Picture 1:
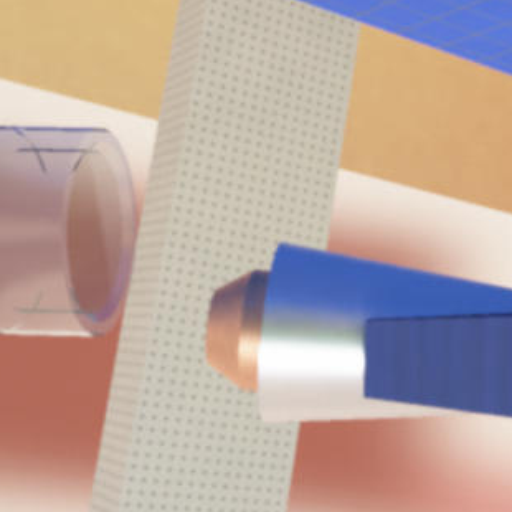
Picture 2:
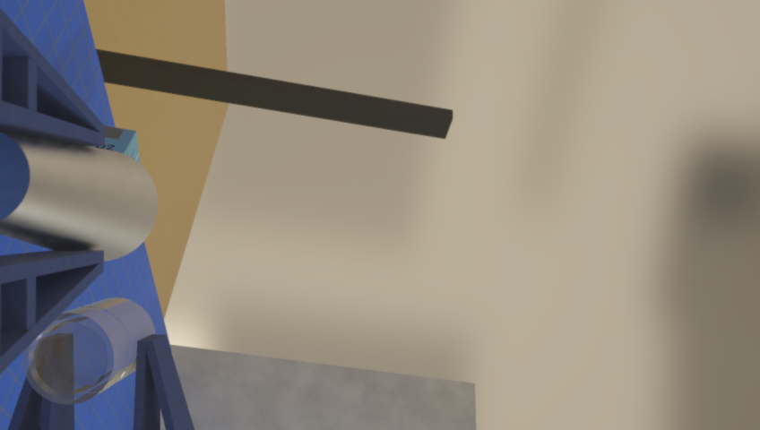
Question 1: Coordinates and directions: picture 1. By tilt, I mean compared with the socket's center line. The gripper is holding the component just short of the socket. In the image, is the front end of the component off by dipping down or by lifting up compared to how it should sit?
up

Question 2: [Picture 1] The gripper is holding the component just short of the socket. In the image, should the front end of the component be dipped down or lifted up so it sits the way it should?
down

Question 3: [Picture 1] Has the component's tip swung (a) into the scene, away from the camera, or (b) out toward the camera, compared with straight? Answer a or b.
b

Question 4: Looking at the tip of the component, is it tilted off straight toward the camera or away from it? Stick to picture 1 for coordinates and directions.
Toward

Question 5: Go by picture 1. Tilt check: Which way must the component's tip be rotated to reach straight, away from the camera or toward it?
The tip must be rotated 5° away from the camera.

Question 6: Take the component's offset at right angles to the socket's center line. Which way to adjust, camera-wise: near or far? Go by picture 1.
Near.

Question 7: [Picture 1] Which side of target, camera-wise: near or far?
Far.

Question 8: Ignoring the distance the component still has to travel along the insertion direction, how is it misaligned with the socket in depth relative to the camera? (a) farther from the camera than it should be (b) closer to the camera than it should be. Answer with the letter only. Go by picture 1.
a

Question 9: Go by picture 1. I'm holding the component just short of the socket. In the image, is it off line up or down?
down

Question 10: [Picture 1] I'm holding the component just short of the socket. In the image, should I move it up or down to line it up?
up
